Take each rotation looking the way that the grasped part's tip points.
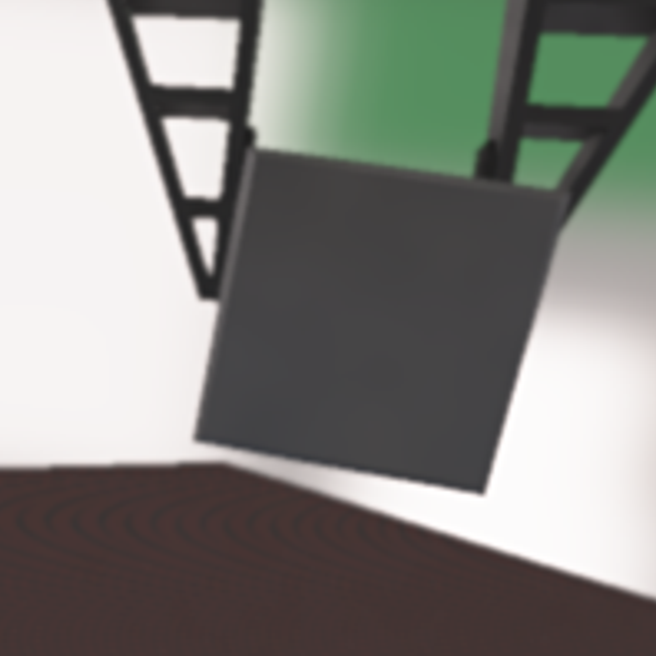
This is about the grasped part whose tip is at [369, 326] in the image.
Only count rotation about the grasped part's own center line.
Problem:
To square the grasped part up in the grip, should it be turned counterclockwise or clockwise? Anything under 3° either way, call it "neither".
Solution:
clockwise
